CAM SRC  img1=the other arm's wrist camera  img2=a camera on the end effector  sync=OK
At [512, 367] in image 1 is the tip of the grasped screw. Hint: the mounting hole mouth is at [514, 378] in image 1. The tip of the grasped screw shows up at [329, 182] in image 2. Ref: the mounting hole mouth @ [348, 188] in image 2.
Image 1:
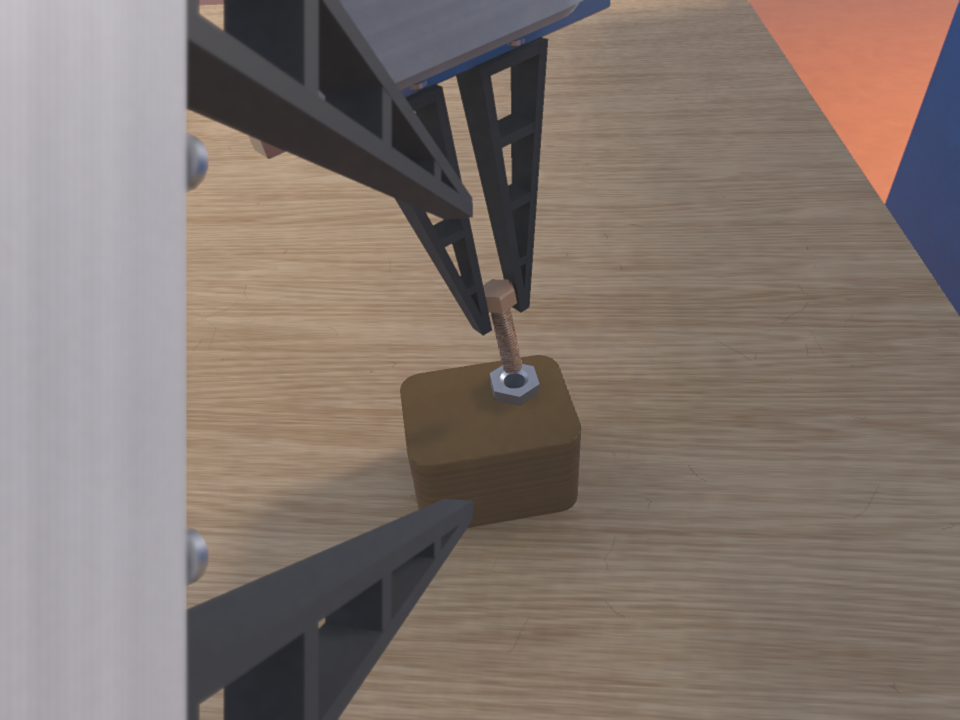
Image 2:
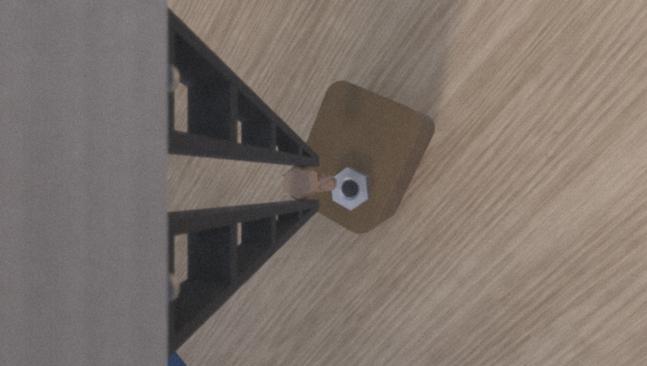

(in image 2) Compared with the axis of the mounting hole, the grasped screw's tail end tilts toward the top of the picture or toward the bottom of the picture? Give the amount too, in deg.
up, 4°
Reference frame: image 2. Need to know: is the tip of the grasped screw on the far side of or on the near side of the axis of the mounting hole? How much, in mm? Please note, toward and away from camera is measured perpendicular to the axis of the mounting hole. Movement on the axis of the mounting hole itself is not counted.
far side, 4 mm
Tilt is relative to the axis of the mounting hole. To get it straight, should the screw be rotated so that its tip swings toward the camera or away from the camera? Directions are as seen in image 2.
Toward the camera
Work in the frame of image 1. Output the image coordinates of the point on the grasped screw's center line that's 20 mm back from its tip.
[504, 329]
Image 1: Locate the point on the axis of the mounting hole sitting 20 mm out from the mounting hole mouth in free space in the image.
[512, 342]
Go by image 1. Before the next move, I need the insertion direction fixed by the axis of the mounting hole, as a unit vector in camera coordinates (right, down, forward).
[0.06, 0.74, 0.67]
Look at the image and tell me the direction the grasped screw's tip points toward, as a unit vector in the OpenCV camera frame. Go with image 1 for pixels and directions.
[0.19, 0.74, 0.64]
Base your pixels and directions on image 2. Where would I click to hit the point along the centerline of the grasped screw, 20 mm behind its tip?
[315, 182]
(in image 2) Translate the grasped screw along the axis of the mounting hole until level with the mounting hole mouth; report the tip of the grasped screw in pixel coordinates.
[339, 180]
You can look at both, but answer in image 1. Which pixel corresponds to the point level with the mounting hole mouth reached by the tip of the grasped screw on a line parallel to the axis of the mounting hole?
[513, 389]
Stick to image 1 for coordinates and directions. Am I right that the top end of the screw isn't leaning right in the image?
Yes
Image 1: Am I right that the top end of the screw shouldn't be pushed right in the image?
No
